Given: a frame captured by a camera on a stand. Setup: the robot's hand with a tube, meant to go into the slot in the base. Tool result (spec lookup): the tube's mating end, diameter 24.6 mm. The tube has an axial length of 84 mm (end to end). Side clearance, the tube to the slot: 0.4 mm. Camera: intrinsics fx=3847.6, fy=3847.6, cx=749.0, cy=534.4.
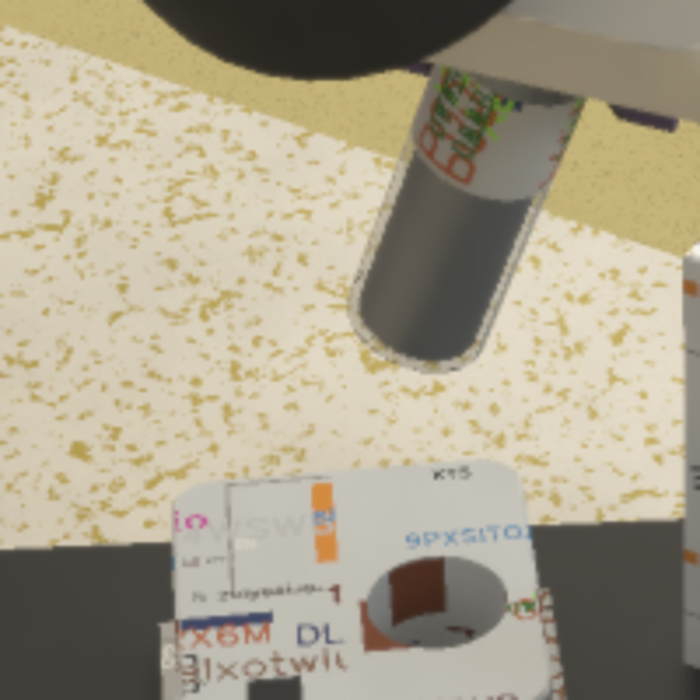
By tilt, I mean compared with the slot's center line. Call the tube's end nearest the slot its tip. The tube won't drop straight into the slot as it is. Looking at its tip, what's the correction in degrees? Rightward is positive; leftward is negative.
+18.3°

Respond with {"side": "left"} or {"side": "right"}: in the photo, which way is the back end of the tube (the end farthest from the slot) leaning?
{"side": "right"}

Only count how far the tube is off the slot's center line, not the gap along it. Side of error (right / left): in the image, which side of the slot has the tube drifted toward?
Left

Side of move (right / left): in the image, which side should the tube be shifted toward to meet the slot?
Right

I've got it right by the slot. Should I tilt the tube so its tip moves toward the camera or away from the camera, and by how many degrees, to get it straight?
Tip toward the camera, 7.5°

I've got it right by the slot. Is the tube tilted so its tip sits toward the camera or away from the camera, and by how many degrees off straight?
Tip away from the camera, 7.5°
